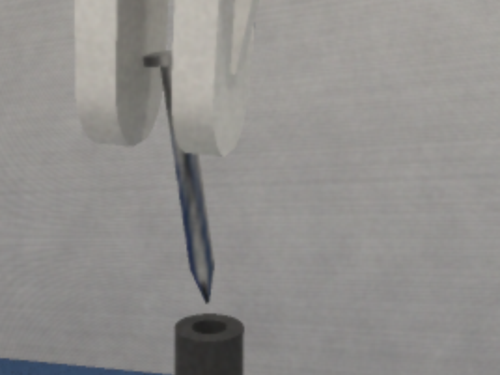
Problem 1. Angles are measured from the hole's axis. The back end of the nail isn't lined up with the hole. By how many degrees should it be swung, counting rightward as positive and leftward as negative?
+8°
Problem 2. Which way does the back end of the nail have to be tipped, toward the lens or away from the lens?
Toward the lens
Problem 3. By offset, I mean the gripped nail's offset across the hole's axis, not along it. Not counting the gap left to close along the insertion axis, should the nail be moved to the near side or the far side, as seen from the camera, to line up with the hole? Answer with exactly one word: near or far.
near
